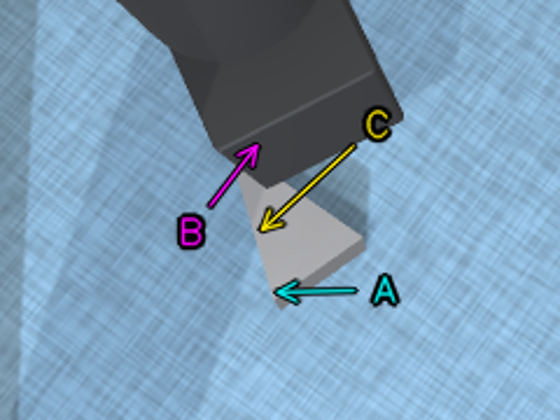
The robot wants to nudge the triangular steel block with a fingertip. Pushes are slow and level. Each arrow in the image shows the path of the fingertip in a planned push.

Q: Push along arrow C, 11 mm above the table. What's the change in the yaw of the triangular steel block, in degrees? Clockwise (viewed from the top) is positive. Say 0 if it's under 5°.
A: -50
